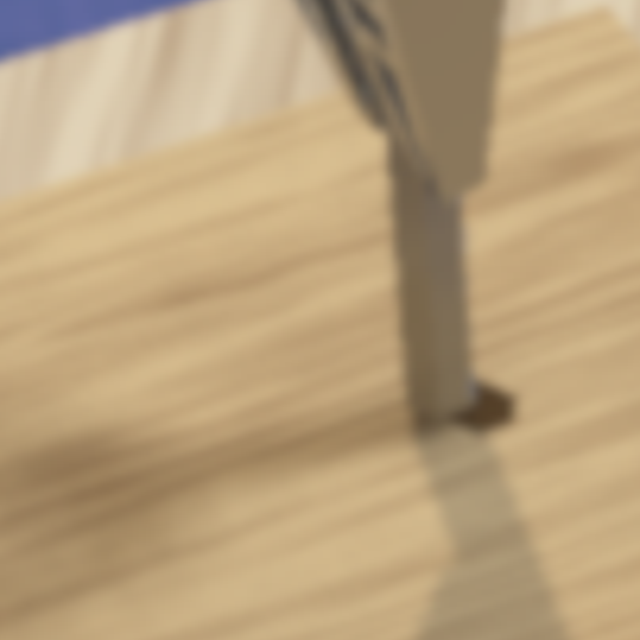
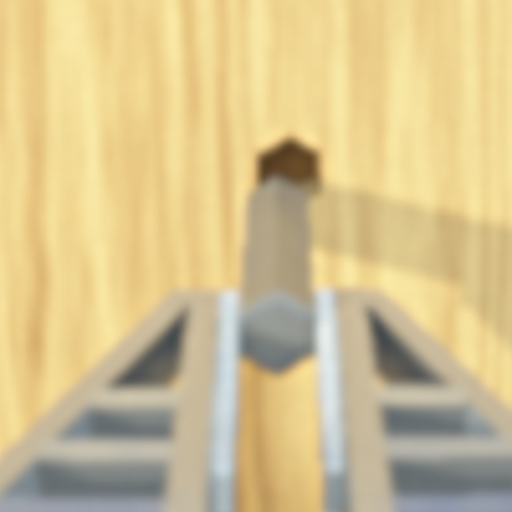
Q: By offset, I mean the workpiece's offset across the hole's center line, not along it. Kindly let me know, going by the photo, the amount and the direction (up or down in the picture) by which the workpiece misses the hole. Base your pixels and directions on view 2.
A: Down, 3 mm

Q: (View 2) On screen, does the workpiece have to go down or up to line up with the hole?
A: Up

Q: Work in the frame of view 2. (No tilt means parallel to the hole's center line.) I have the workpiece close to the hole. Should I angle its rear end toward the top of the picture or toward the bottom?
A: Top

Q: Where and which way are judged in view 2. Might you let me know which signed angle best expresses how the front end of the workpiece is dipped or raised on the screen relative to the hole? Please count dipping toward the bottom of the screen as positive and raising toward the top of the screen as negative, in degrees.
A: -5°

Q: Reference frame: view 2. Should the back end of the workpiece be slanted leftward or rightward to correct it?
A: It should be slanted rightward.

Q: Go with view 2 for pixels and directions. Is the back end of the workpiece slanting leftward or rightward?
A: It slants leftward.

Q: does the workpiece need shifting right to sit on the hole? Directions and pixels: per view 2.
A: yes

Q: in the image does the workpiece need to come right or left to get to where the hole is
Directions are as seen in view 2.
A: right
